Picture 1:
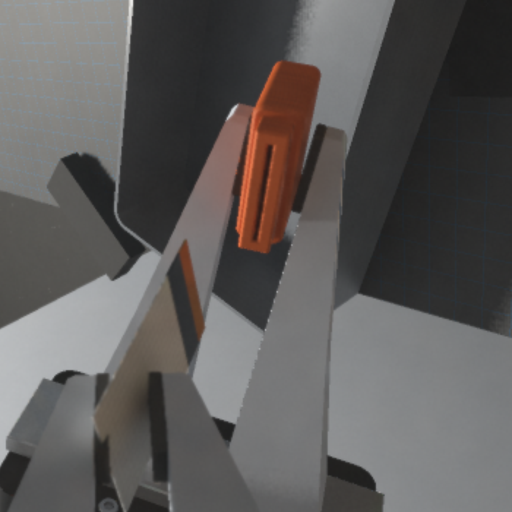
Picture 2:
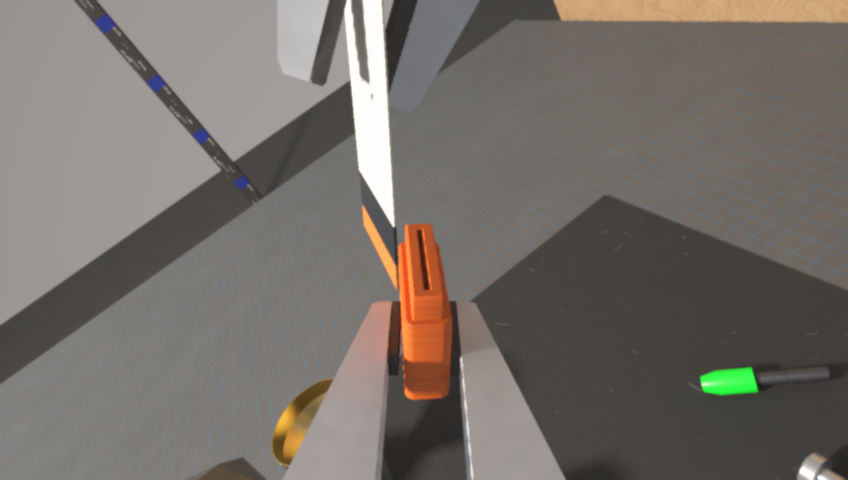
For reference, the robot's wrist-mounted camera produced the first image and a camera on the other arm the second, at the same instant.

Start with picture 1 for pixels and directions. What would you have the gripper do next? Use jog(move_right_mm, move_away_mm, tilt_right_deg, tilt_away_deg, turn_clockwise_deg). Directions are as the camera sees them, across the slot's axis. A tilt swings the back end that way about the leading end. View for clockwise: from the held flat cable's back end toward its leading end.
jog(4.8, -14.4, 1, 1, 15)
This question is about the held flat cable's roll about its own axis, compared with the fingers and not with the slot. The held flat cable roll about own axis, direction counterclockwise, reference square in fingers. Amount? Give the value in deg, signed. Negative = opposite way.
12
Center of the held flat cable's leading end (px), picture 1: [195, 285]
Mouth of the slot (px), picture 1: [262, 196]
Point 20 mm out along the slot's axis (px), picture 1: [234, 269]
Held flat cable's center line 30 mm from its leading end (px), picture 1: [134, 415]
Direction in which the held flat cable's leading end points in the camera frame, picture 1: [0.34, -0.57, 0.75]
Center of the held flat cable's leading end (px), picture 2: [380, 254]
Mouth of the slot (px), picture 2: [423, 256]
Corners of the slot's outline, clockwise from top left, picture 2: [417, 229], [421, 228], [430, 288], [424, 289]
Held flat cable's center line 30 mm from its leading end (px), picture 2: [364, 45]
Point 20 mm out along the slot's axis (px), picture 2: [423, 156]
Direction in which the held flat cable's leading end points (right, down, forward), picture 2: [0.02, 0.84, 0.54]
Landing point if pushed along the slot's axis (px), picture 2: [383, 306]
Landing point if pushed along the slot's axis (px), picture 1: [210, 249]
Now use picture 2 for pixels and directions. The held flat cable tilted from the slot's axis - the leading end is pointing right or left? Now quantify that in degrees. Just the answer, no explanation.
Right, 1 degree
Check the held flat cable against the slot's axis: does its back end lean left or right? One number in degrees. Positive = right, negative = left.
-1
